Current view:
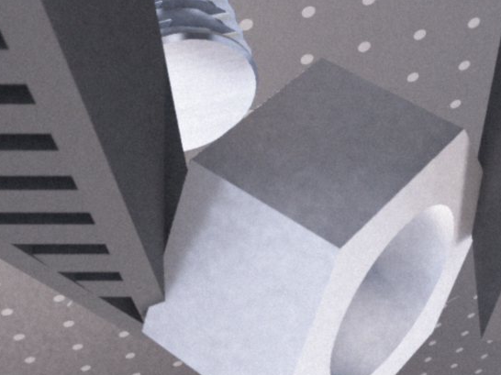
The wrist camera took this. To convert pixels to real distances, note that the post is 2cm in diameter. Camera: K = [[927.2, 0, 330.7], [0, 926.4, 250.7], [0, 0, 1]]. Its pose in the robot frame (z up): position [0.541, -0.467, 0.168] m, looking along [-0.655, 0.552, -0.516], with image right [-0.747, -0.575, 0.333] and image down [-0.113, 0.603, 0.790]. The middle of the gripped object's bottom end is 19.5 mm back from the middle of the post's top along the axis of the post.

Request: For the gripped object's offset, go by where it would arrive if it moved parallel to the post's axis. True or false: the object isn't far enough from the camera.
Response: False
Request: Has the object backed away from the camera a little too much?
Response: Yes
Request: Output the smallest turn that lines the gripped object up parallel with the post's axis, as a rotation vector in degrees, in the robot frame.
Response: [-23, 23, 0]
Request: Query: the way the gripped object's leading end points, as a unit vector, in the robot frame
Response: [0.38, 0.38, -0.84]
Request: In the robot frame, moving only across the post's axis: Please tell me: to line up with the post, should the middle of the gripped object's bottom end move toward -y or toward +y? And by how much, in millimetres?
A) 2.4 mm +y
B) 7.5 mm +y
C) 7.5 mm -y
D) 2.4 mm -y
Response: A
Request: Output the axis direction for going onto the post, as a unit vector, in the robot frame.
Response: [0.00, 0.00, -1.00]
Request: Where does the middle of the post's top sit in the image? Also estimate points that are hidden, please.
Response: [181, 99]
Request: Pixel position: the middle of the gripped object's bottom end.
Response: [265, 219]
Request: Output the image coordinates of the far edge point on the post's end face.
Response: [199, 146]
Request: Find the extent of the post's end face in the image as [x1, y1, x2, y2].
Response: [102, 39, 255, 152]
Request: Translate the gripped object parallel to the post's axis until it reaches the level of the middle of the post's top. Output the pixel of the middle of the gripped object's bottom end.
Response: [216, 91]
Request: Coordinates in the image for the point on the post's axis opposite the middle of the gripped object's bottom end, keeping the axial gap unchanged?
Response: [227, 229]
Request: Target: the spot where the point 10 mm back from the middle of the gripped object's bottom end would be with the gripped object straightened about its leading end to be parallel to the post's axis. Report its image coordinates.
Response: [294, 295]
